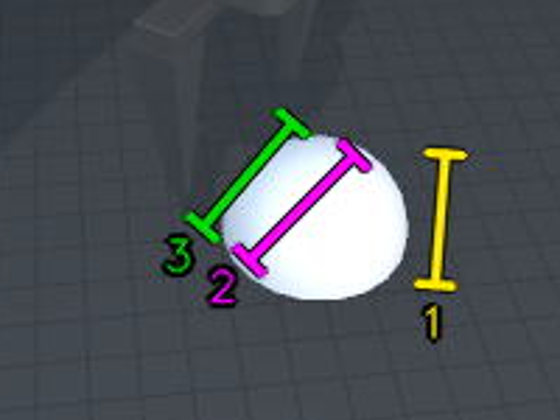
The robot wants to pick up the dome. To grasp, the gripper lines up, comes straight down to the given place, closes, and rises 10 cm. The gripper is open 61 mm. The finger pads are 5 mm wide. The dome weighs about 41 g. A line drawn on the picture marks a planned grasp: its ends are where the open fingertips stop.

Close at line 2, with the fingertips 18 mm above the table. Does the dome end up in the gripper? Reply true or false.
false
